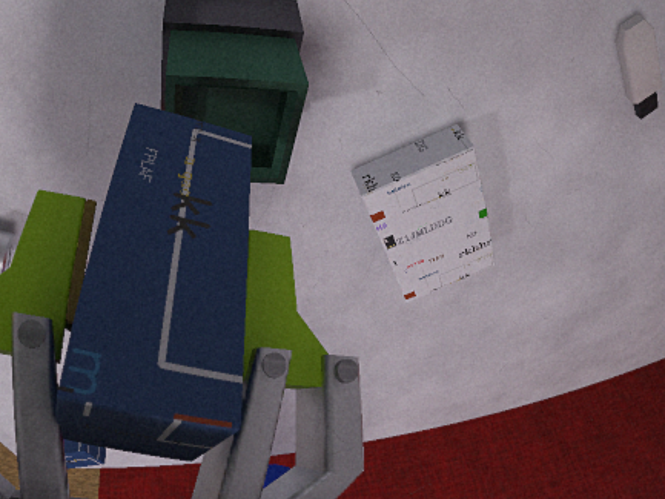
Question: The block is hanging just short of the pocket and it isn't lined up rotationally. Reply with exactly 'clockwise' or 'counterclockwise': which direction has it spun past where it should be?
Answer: clockwise

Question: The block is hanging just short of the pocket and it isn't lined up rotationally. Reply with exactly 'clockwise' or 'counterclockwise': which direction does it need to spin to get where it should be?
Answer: counterclockwise

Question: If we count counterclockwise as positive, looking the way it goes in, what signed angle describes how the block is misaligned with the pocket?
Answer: -13°

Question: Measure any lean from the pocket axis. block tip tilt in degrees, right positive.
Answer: 6

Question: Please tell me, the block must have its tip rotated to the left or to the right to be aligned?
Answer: To the left.

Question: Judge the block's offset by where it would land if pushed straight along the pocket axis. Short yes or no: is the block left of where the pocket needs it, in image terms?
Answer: Yes

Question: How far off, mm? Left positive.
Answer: 13 mm

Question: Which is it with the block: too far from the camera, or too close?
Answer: Too close to the camera, 7 mm.
